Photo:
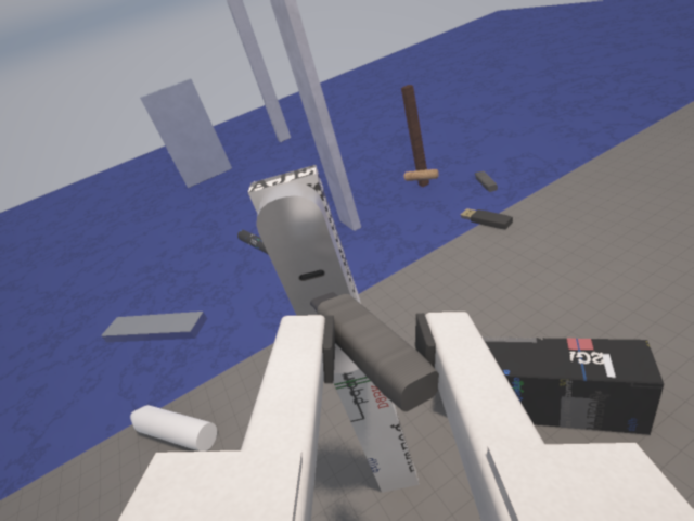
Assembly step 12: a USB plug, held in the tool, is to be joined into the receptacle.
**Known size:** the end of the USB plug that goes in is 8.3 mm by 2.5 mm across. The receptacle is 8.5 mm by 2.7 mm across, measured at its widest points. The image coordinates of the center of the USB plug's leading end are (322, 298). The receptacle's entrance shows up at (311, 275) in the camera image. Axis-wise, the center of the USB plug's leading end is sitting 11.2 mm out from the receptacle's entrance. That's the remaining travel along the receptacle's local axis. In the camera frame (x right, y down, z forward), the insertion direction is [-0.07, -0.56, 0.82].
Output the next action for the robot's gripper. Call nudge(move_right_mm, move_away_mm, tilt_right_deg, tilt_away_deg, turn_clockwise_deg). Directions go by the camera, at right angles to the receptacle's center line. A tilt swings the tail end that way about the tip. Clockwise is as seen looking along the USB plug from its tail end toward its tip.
nudge(-3.1, -0.2, -27, 9, -14)
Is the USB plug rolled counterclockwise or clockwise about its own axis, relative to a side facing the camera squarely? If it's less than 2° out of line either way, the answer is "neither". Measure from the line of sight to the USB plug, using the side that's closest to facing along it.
Clockwise
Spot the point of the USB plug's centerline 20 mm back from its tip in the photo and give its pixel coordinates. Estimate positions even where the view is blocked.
(359, 333)
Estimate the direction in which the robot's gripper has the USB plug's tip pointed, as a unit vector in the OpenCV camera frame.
[-0.51, -0.37, 0.77]
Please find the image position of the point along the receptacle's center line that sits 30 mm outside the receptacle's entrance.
(311, 346)
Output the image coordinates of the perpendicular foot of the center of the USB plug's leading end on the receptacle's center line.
(311, 298)
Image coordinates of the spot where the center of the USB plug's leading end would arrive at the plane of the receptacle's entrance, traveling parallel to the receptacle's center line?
(321, 275)
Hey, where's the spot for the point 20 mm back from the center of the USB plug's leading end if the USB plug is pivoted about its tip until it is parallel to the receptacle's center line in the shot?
(323, 350)
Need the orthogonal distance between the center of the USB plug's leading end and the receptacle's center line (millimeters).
3.1
